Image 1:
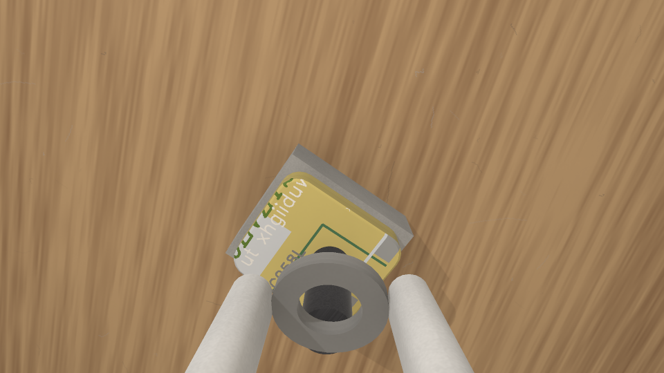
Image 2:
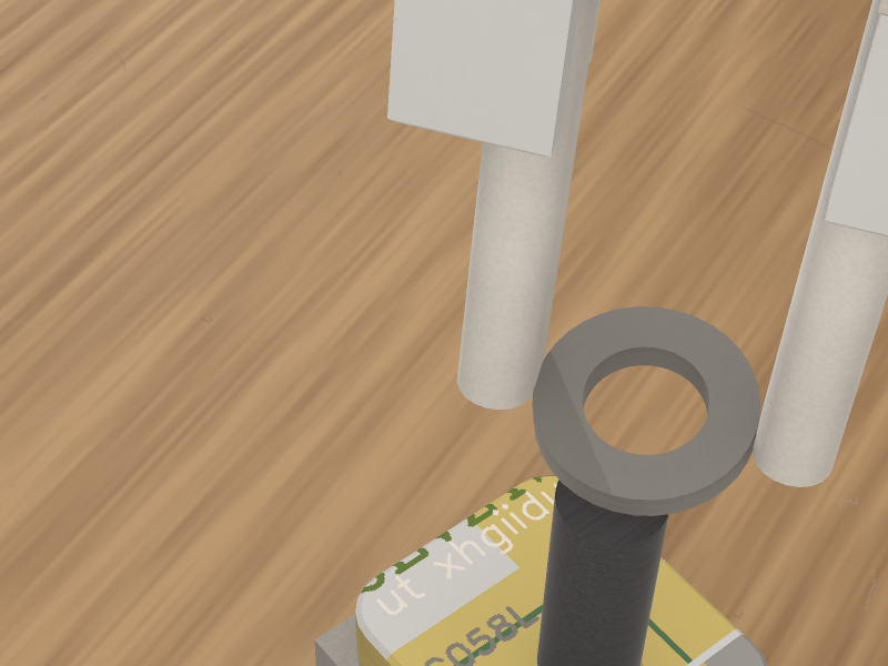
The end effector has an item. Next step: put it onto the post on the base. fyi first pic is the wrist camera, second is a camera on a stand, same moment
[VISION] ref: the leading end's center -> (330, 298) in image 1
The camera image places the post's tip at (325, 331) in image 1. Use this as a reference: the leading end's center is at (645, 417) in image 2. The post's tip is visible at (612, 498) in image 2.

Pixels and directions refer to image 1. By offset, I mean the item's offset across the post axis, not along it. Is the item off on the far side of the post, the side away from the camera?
No
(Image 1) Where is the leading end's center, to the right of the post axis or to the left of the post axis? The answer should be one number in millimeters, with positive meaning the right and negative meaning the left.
+0.9
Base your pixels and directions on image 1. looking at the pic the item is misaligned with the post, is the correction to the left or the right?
to the left
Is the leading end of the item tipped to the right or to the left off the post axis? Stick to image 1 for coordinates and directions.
right
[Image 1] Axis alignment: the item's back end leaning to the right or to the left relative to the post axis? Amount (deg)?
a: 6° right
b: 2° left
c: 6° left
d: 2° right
b
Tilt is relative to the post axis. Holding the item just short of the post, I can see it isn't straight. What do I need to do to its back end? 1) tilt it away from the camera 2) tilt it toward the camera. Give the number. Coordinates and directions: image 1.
2
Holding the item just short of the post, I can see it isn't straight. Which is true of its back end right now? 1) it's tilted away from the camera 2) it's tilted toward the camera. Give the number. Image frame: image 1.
1
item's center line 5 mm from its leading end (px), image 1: (329, 310)
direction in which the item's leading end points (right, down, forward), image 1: [0.07, -0.45, 0.89]
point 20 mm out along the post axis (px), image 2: (625, 410)
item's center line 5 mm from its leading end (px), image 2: (645, 400)
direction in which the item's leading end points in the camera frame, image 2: [0.07, 0.55, 0.83]
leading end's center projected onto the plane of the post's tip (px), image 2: (642, 430)
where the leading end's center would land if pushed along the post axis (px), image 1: (330, 292)
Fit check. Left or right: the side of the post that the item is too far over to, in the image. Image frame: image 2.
Right
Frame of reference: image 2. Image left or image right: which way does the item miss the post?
Image right
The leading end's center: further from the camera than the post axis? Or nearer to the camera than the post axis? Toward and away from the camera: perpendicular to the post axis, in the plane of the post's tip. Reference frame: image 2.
further
